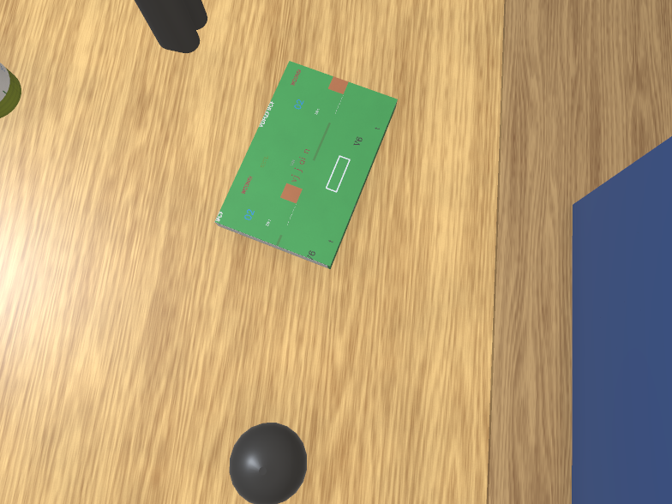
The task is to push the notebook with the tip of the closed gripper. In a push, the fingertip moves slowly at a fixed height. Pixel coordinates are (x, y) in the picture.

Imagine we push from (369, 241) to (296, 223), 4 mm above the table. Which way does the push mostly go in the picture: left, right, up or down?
left

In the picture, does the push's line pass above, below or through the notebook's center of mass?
Below it

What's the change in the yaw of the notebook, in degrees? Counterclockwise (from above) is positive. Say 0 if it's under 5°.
-26
